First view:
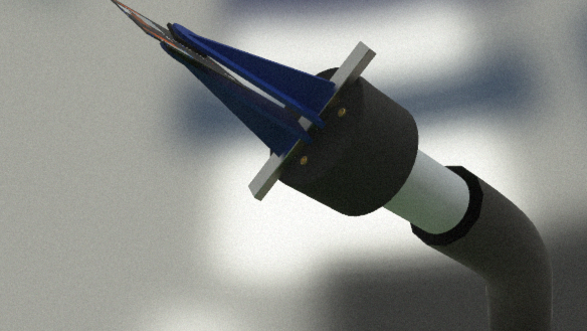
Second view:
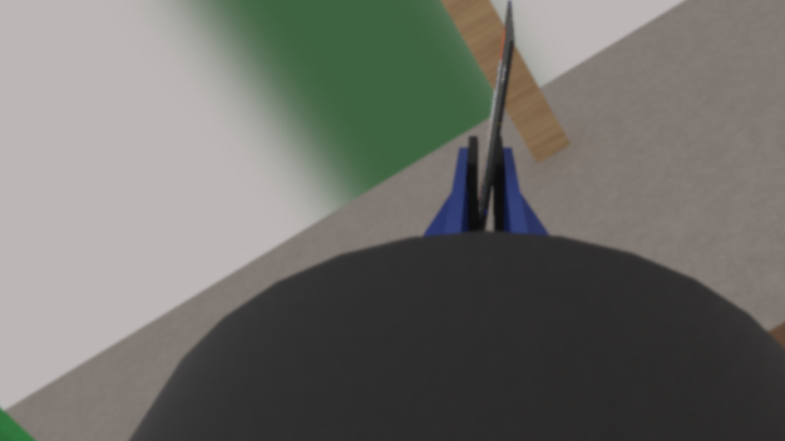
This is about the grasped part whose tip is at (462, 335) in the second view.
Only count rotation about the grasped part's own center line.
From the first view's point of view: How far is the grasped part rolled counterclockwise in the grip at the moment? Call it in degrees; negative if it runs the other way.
2
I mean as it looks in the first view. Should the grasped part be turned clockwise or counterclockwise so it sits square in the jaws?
clockwise
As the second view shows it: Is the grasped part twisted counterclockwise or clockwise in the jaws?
clockwise
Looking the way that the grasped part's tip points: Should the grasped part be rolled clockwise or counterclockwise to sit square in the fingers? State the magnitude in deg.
counterclockwise, 2°
